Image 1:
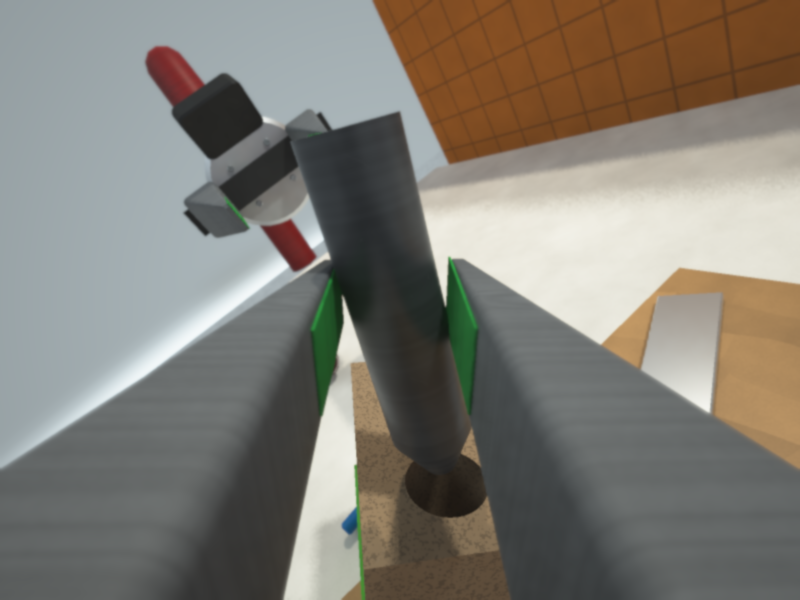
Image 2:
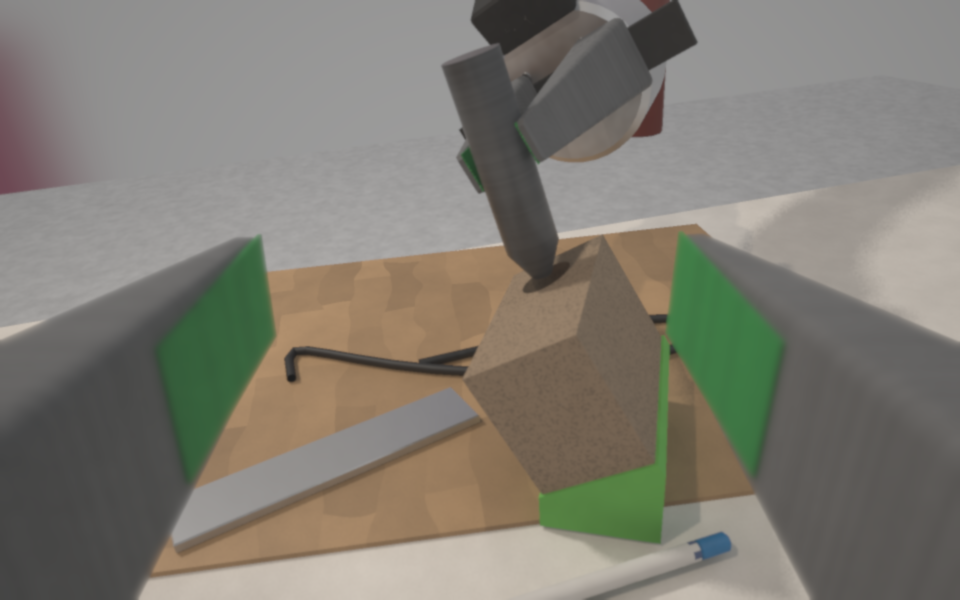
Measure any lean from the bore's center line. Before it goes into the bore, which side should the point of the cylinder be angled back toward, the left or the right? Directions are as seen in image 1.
It should be angled back toward the left.
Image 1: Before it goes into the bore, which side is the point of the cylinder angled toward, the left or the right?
It's angled toward the right.
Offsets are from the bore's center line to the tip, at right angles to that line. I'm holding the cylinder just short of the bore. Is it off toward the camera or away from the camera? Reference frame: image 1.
It's off away from the camera.
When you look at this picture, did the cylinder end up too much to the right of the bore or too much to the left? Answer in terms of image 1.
left
